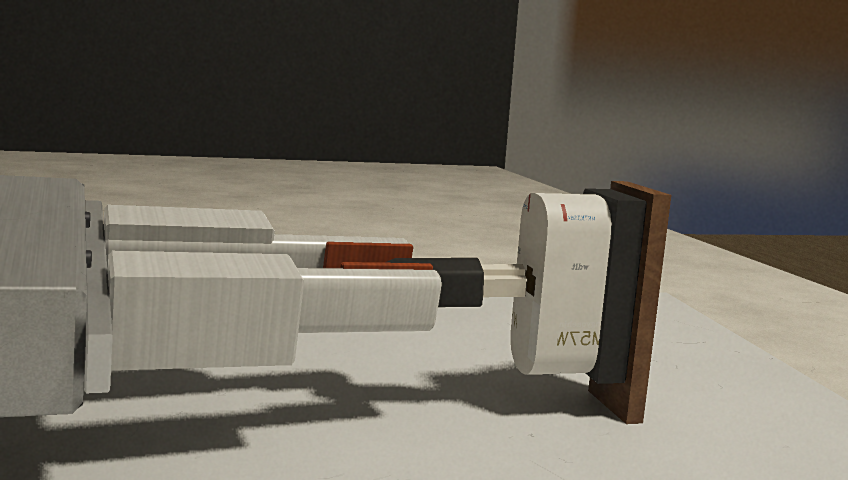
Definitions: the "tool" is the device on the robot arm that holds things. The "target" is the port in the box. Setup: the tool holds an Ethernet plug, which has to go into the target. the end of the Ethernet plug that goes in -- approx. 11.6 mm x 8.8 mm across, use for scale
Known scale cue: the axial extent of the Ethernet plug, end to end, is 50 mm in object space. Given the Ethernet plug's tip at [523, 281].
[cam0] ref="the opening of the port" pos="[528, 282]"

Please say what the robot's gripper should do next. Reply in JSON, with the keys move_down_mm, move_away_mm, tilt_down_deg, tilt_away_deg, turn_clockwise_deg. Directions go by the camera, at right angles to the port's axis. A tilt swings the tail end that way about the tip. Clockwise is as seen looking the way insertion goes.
{"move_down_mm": 0.4, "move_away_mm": 1.2, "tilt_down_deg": -1, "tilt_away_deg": -10, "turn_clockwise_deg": -8}
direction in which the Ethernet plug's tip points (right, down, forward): [1.00, -0.01, 0.09]
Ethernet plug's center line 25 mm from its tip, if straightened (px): [454, 281]
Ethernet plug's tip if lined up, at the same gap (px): [522, 282]
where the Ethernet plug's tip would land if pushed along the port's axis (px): [529, 281]
